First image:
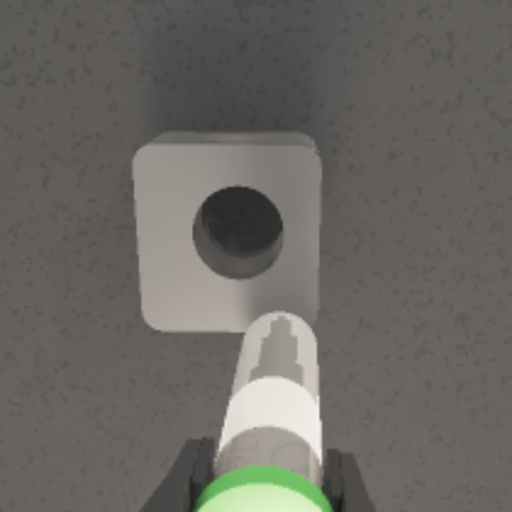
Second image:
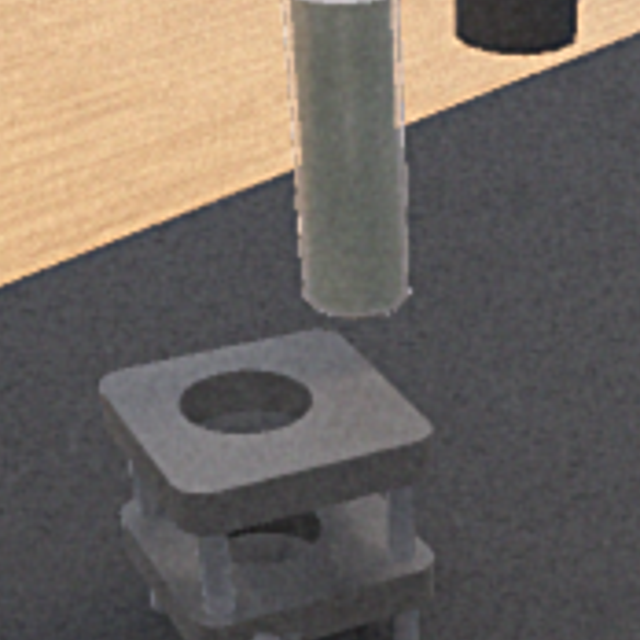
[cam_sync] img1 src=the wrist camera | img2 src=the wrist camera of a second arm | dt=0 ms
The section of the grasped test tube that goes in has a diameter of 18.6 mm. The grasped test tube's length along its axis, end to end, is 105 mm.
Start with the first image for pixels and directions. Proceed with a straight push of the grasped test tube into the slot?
Not yet. Shift the grasped test tube 10 mm to the left and 26 mm toward the top of the picture. Then slide it straight in.
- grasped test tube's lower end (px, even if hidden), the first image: (279, 347)
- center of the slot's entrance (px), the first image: (238, 234)
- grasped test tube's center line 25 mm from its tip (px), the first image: (276, 379)
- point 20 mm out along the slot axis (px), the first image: (233, 250)
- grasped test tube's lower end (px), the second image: (356, 298)
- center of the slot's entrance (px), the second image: (246, 401)
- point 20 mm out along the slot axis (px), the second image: (235, 289)
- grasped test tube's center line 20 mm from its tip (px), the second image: (350, 186)
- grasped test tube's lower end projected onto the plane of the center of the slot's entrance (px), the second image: (359, 345)
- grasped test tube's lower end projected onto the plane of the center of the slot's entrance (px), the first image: (280, 337)
